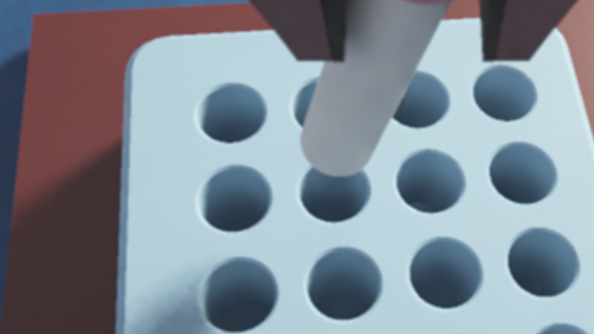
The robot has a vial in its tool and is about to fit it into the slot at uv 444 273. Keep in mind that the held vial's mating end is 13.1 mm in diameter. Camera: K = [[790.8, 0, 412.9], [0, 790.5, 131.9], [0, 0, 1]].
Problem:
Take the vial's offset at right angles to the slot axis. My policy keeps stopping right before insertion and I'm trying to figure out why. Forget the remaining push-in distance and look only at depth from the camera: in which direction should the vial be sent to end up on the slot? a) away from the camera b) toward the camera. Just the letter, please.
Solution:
b
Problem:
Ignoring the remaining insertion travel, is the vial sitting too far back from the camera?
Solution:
Yes.
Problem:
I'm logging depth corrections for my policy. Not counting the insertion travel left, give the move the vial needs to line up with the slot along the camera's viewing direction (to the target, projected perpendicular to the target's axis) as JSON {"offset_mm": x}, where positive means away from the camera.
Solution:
{"offset_mm": -12.6}
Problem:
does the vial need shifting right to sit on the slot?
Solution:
yes
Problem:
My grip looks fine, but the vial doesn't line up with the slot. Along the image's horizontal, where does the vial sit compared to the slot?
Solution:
To the left of it.
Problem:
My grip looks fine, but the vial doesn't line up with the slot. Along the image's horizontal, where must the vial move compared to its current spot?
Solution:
To the right of it.
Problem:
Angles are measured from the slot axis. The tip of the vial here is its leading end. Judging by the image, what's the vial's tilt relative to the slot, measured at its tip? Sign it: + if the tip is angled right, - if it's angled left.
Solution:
-10°
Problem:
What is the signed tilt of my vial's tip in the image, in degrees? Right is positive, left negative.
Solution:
-10°
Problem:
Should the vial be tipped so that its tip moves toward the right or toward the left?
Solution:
Its tip should move toward the right.
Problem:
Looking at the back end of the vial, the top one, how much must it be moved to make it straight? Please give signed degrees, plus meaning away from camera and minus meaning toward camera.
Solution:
-2°
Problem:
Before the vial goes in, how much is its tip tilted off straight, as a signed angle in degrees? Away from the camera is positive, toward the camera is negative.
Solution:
-2°
